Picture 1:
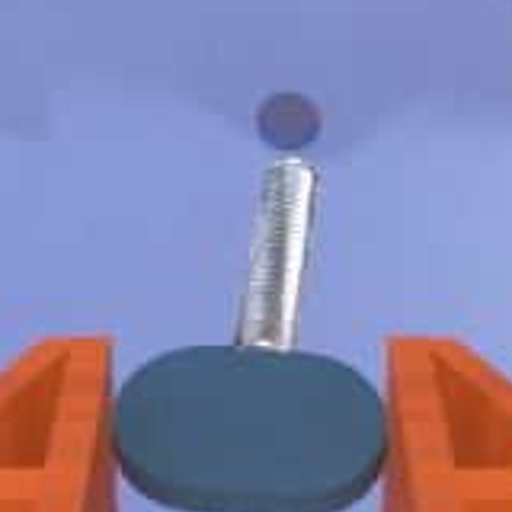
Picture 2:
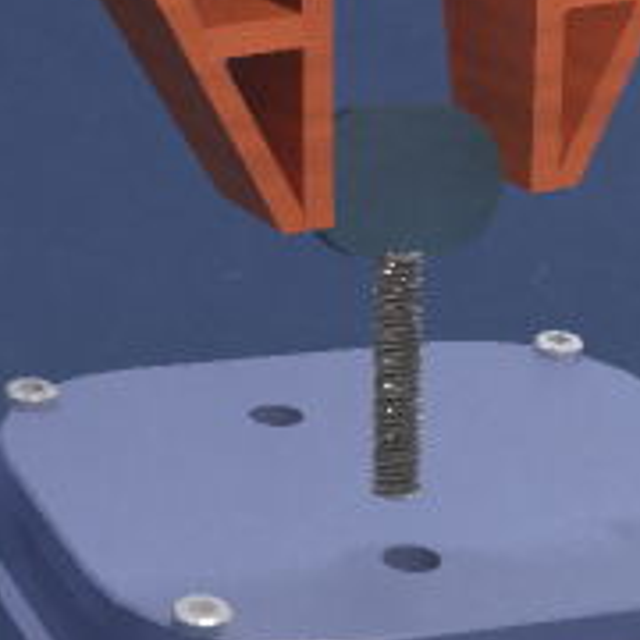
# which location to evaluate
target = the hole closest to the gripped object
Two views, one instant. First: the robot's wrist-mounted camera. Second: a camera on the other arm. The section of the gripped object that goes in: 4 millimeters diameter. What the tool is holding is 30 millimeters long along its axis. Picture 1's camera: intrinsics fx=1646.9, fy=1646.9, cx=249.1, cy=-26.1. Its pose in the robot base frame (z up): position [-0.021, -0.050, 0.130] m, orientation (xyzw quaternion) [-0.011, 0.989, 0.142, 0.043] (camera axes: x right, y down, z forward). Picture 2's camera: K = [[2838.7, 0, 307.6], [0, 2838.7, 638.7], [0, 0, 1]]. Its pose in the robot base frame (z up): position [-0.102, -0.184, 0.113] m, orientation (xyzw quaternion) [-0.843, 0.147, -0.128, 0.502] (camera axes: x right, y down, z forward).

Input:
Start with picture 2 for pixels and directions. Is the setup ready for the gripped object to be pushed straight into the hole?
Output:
No. Tilt the gripped object's rear end 4° right and 14° toward the camera, pivoting on its tip. Shift the gripped object 1.7 mm right and 2.1 mm toward the camera. Then push it straight in.
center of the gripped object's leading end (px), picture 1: [292, 178]
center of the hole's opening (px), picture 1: [288, 121]
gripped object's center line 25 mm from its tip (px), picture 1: [248, 440]
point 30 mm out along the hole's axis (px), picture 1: [253, 315]
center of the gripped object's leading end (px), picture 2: [395, 494]
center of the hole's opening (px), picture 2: [411, 558]
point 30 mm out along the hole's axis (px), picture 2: [446, 190]
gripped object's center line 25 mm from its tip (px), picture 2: [399, 170]
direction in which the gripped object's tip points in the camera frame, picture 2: [-0.01, 0.97, 0.23]
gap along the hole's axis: 4.4 mm
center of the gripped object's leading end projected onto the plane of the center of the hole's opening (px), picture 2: [391, 545]
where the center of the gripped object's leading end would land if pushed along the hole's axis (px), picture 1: [295, 155]

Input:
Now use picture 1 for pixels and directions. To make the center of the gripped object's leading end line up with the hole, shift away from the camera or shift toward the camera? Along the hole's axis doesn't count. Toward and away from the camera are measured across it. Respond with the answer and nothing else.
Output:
toward

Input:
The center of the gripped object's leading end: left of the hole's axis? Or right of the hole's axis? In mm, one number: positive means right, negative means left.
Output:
1.0

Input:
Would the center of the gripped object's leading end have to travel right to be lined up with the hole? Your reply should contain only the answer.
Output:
no
